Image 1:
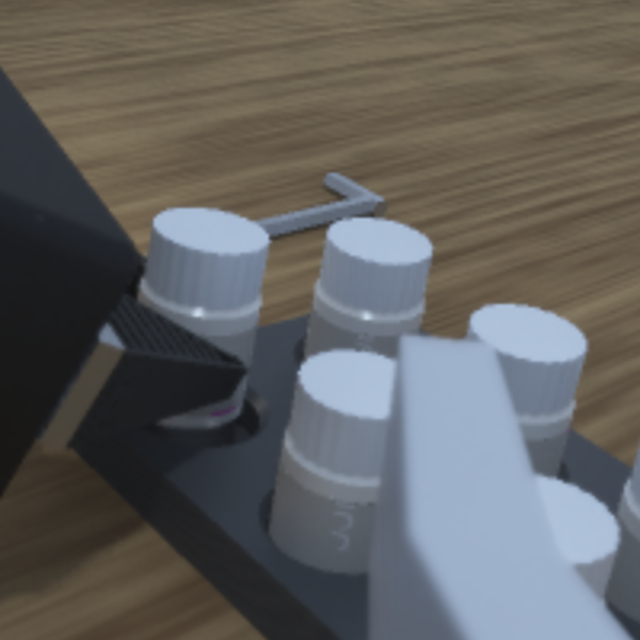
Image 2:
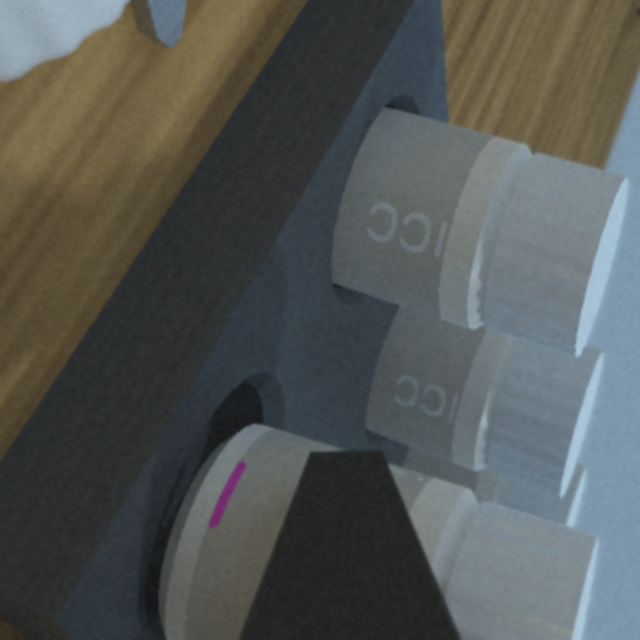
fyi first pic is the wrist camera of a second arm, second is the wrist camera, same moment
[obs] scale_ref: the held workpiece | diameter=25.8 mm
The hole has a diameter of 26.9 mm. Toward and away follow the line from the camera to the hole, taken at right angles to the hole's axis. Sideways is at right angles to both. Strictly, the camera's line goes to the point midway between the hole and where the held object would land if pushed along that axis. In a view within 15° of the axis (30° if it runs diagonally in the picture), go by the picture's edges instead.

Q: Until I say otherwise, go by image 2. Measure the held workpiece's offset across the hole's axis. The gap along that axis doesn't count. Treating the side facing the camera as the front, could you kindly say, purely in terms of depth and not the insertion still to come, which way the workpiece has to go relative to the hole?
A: Toward the back

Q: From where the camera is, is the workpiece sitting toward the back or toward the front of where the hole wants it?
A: front

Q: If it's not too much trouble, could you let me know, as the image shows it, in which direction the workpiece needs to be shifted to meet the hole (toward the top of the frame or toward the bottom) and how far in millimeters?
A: Toward the top of the frame, 4 mm

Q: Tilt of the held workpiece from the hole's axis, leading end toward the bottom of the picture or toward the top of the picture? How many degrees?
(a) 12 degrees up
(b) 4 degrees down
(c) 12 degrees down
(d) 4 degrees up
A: b

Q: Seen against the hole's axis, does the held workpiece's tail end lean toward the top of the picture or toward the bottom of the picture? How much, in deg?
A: up, 4 degrees
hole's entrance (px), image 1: [199, 407]
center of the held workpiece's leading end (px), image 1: [181, 405]
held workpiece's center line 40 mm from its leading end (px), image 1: [210, 235]
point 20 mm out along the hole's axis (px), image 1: [210, 326]
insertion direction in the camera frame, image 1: [-0.14, 0.91, 0.40]
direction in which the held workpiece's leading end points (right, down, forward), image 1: [-0.17, 0.93, 0.34]
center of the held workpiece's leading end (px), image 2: [209, 533]
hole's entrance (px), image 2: [222, 501]
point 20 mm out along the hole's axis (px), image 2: [379, 569]
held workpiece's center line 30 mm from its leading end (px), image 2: [465, 623]
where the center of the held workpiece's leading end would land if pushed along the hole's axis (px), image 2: [202, 530]
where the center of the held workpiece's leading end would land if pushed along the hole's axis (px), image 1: [181, 408]
